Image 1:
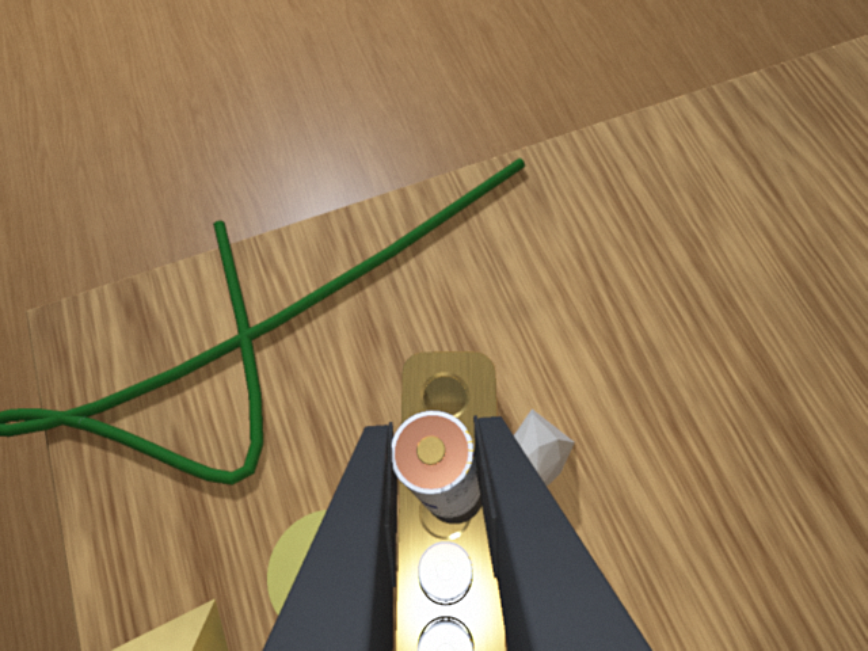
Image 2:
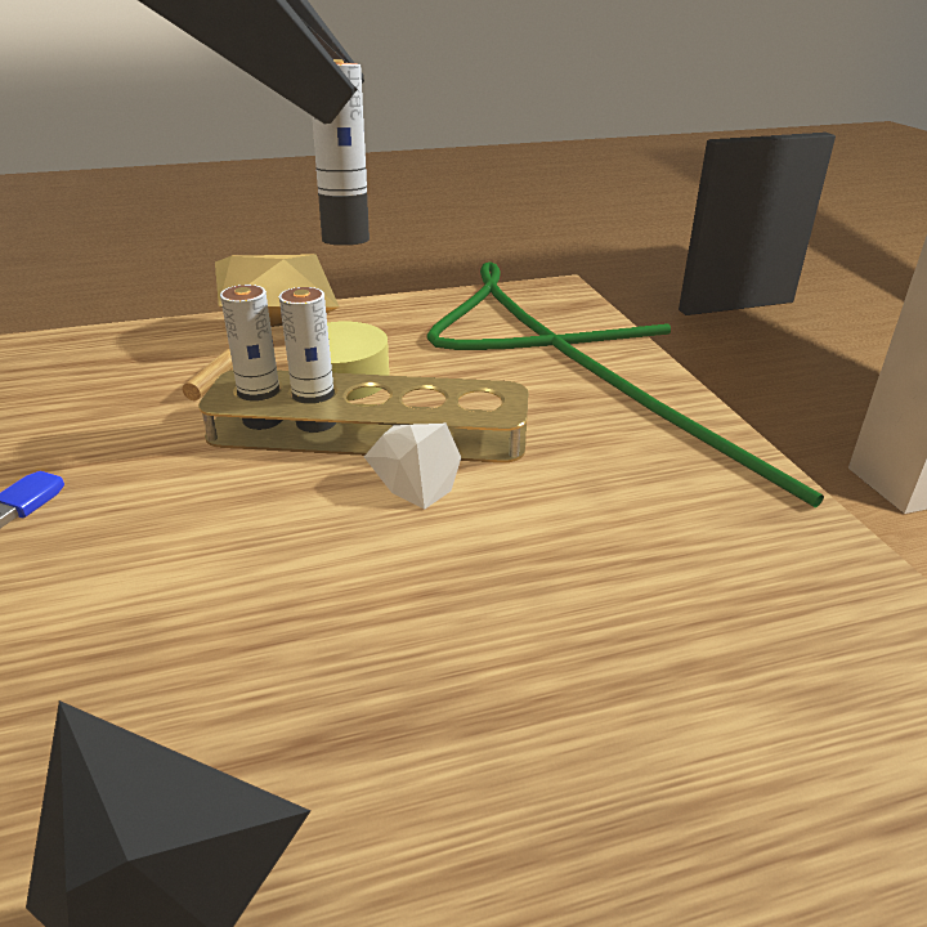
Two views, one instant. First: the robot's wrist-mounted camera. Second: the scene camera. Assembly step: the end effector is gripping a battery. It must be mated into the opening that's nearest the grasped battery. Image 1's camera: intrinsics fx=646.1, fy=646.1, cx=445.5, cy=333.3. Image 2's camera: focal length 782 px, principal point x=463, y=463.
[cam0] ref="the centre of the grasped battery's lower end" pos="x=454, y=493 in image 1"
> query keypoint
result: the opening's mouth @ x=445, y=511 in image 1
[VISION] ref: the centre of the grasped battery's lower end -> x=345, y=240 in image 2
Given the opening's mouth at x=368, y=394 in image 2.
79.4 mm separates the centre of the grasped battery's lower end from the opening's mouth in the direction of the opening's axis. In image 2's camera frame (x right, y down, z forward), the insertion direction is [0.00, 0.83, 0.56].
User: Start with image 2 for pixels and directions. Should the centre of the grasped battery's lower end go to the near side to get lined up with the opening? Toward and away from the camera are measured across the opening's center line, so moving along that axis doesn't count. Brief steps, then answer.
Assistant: Tip at x=345, y=240, opening at x=368, y=394
Gap along the axis ≈ 79.4 mm
Pushed straight in, it lands at x=358, y=397
Its miss has a component of 2.2 px to the near side
Scale that way ≈ 0.96 px/mm
Offset = 2.2 / 0.96 = 2.3 mm
Answer: No
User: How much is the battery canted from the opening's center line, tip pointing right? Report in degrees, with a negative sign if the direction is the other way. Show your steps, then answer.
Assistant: Tip at x=345, y=240
50 mm back along its center line: x=337, y=118
If it were straight, that would be at x=336, y=119
The difference has a component of 1.8 px right
At about 2.45 px/mm, that's 1.8 / 2.45 = 0.7 mm
Its back end leans asin(0.7 / 50) = 1° that way, so its tip points left
Answer: -1
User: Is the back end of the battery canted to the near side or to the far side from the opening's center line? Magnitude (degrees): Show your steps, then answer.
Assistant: If it were straight, the battery would be seen about 72° from end-on
It's seen about 78° from end-on
Its back end leans 78 - 72 = 6° to the far side, so its tip points to the near side
Answer: Far side, 6°
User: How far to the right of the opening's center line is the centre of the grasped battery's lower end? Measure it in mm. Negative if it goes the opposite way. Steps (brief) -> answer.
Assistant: Tip at x=345, y=240, opening at x=368, y=394
Gap along the axis ≈ 79.4 mm
Pushed straight in, it lands at x=358, y=397
Its miss has a component of 9.8 px left
Scale that way ≈ 2.0 px/mm
Offset = 9.8 / 2.0 = 4.9 mm
Answer: -4.9
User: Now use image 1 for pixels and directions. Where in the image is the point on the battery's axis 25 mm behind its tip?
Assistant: x=447, y=481
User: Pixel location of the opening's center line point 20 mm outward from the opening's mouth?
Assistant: x=445, y=505
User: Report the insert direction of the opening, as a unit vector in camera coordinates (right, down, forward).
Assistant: [0.00, 0.39, 0.92]
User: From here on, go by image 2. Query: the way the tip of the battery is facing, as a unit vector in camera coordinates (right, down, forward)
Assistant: [-0.01, 0.88, 0.48]
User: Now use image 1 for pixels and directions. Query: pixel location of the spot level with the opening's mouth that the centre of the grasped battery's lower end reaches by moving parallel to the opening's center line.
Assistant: x=452, y=521
